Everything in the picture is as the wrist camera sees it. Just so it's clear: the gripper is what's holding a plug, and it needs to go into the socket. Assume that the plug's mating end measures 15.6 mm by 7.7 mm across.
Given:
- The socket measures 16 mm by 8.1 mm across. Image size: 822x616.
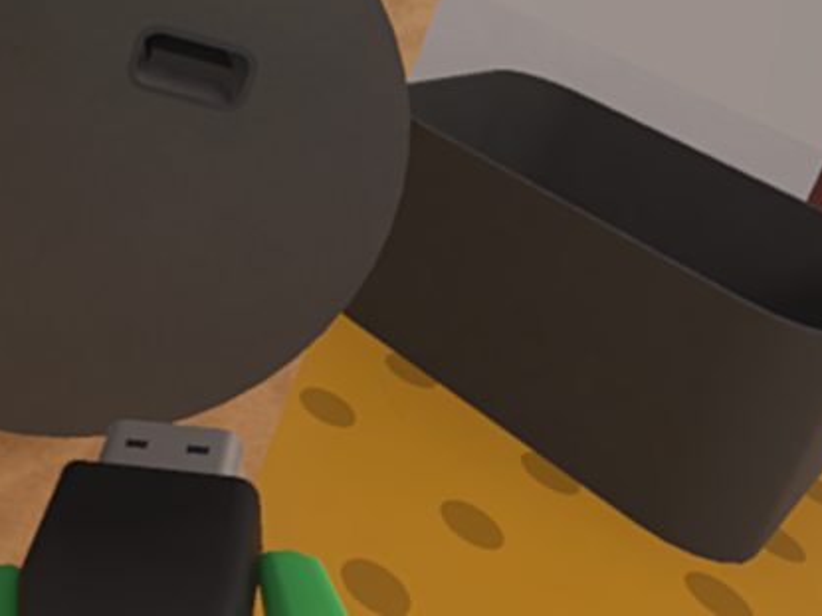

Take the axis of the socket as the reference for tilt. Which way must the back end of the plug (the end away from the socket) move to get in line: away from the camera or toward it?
Away from the camera

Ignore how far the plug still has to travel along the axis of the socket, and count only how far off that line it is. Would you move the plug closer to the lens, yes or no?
Yes

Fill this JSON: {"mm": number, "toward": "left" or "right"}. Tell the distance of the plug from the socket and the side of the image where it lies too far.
{"mm": 13.6, "toward": "left"}

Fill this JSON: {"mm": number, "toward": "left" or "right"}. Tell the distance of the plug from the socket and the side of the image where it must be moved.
{"mm": 13.6, "toward": "right"}

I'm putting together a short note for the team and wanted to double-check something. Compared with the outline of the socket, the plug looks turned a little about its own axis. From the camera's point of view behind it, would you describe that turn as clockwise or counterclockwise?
Counterclockwise

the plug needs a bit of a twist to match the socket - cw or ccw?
cw

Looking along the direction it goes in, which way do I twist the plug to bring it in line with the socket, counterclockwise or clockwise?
Twist it 20.7° clockwise.

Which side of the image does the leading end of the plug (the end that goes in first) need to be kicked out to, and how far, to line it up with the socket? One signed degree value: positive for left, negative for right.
14.3°

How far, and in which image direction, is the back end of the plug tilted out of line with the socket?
14.3° to the left

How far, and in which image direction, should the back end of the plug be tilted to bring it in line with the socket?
14.3° to the right
